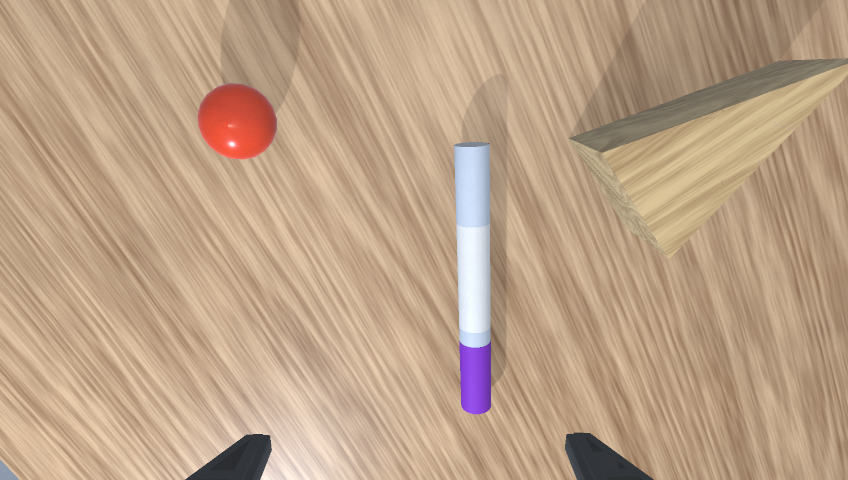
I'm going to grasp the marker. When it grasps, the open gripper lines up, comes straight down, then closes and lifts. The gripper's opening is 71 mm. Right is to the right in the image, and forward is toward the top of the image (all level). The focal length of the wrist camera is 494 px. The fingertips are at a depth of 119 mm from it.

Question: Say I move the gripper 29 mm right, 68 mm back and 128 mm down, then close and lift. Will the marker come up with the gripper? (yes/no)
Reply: yes

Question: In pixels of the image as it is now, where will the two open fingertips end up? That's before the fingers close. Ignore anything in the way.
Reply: [406, 376] and [540, 375]

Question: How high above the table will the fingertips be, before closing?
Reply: 8 mm
